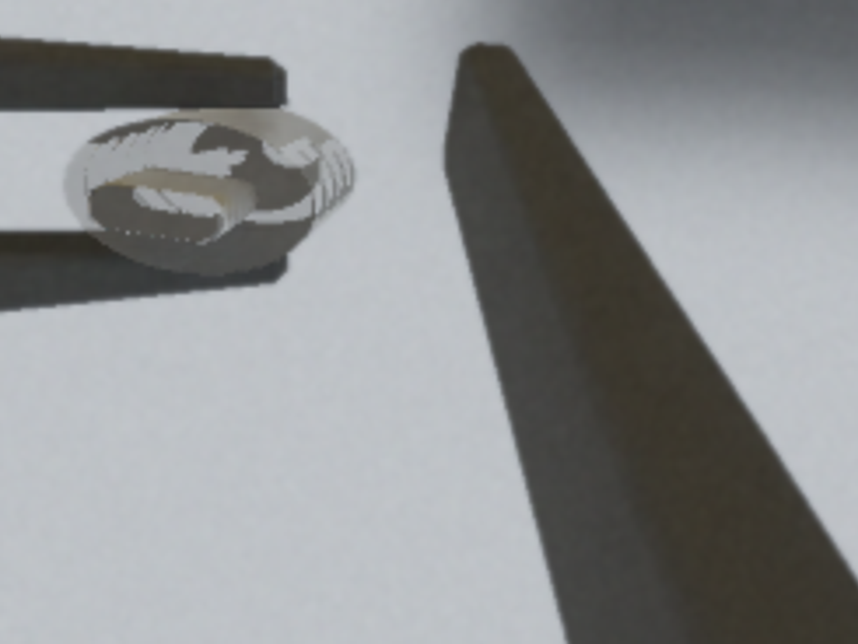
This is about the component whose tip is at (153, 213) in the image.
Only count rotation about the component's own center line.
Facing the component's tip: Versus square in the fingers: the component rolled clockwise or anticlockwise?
Clockwise
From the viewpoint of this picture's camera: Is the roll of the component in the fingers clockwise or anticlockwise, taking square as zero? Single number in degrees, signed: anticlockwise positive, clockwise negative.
-7
